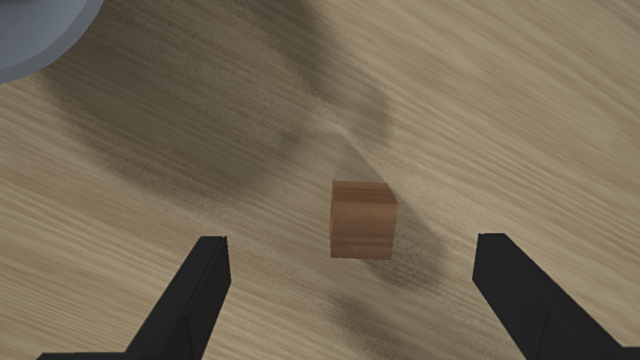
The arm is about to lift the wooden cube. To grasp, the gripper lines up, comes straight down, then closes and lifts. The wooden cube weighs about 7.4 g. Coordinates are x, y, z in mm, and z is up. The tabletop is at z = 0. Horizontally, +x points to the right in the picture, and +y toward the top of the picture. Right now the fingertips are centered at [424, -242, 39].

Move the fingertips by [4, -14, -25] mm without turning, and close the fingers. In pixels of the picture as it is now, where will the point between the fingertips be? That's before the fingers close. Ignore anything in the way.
[354, 255]

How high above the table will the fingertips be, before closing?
14 mm

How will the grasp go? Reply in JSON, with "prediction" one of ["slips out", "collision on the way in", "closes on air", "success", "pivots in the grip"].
{"prediction": "success"}

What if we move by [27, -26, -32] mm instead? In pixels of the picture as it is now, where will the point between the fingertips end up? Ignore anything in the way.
[406, 270]

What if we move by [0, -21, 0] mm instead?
[350, 310]

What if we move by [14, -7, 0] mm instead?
[391, 277]

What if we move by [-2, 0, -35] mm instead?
[339, 214]
